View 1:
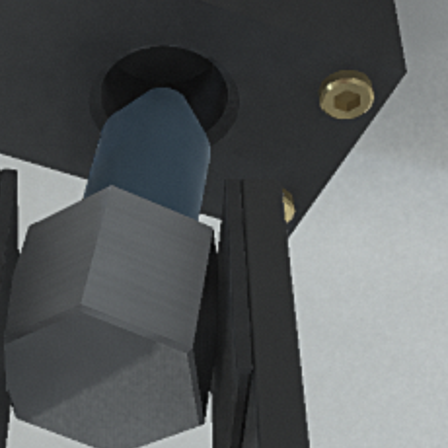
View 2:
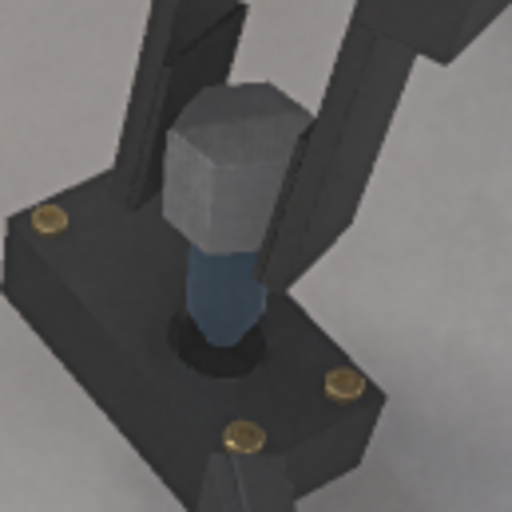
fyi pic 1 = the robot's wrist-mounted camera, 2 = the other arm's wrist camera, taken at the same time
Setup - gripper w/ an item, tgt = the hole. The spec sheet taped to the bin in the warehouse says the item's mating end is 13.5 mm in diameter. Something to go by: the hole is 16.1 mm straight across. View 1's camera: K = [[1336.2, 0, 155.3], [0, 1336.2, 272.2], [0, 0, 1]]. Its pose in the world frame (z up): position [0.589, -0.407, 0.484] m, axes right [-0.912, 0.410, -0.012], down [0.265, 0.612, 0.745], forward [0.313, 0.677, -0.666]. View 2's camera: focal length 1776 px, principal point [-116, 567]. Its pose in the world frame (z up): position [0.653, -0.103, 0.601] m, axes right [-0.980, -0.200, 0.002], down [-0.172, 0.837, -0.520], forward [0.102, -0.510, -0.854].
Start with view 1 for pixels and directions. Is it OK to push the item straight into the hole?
No. Tilt the item's back end 8° right and 3° farther from the camera, pivoting on its tip. Then guide it straight in.
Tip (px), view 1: [164, 106]
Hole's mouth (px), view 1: [164, 103]
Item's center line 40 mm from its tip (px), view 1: [109, 343]
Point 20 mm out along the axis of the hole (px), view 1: [162, 218]
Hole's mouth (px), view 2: [221, 337]
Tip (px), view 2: [222, 335]
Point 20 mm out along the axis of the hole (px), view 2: [241, 261]
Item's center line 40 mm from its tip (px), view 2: [240, 153]
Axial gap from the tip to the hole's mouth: 1 mm
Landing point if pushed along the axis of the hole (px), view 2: [221, 337]
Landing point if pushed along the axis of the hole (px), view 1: [164, 103]
